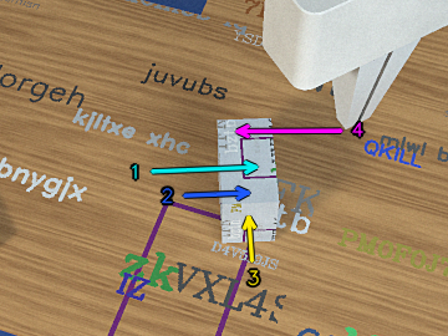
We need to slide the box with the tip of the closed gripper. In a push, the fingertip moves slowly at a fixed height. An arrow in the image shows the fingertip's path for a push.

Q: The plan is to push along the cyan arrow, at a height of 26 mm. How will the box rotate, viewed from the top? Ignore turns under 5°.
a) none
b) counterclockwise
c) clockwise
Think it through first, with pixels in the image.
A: The push goes from [152, 171] to [255, 167].
In the image, it goes mostly right.
The center of mass is at [246, 181].
The push's line passes above the center of mass.
Pushing right, above the center of mass, turns it clockwise.
Answer: c
